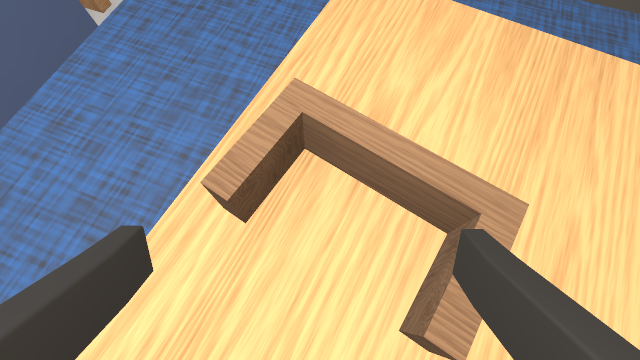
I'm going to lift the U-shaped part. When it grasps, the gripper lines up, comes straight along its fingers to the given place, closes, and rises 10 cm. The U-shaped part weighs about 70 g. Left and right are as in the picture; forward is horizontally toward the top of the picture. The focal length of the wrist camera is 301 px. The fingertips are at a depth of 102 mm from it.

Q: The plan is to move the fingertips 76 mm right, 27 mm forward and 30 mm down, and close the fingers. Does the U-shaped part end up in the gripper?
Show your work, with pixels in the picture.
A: Open fingertips: (359, 202) and (580, 204)
Their height above the table: 19 mm
Way in: clear.
The fingers overlap it by 32 mm from their tips.
Width at the pads: 40 mm
Once gripped, the pads press on it about 20° from head-on.
Weight: about 70 g
Center of mass: (369, 189)
The pads can hold that.
Answer: Yes.

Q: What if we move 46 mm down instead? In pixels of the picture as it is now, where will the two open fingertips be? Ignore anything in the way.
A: (198, 267) and (415, 269)
